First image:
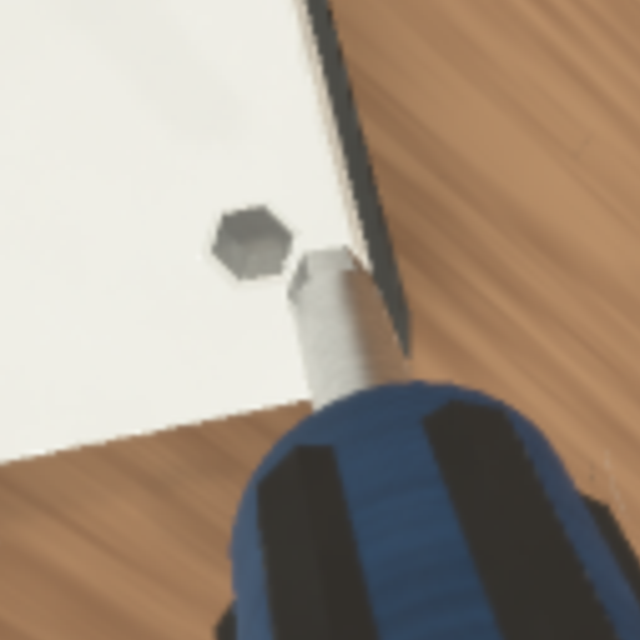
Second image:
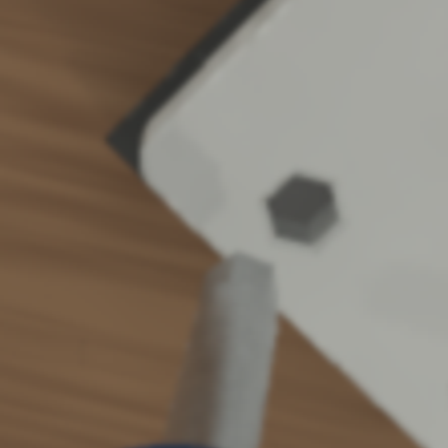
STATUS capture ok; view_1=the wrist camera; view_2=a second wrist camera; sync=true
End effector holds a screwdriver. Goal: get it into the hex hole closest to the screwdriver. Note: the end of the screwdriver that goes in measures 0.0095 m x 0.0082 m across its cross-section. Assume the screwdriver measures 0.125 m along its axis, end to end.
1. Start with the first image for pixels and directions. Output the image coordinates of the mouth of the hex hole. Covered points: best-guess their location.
(251, 246)

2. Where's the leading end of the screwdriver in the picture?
(329, 282)

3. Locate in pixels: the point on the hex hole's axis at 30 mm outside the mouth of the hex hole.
(220, 342)

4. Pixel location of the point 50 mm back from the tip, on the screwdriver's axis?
(387, 474)

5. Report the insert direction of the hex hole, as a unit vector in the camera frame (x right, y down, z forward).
[-0.08, -0.29, 0.95]

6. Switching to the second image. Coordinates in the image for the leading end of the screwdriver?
(243, 285)

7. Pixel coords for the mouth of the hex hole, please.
(303, 212)

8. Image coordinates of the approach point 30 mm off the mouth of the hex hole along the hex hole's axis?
(323, 284)

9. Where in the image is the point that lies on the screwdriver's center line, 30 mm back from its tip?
(219, 400)

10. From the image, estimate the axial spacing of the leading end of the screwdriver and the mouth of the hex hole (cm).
1.31 cm

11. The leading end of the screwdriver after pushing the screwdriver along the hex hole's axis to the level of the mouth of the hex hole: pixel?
(239, 253)

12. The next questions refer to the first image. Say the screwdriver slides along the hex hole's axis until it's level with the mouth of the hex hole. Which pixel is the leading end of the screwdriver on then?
(336, 244)

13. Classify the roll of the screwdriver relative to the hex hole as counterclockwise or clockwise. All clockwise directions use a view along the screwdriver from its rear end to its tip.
Clockwise

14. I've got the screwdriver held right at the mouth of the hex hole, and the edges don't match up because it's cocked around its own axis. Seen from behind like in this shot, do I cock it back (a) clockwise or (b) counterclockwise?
b

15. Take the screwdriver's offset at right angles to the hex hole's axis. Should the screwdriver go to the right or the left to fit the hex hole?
It should go to the left.

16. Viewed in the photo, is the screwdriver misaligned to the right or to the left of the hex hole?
Right

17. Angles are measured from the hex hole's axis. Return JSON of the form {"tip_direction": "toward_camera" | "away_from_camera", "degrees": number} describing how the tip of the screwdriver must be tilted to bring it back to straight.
{"tip_direction": "toward_camera", "degrees": 3}

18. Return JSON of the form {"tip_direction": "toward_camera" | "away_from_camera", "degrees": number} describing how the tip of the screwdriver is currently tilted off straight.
{"tip_direction": "away_from_camera", "degrees": 3}

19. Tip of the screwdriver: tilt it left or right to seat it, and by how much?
Right by 8°

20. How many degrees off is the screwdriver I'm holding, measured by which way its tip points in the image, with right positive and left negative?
-8°
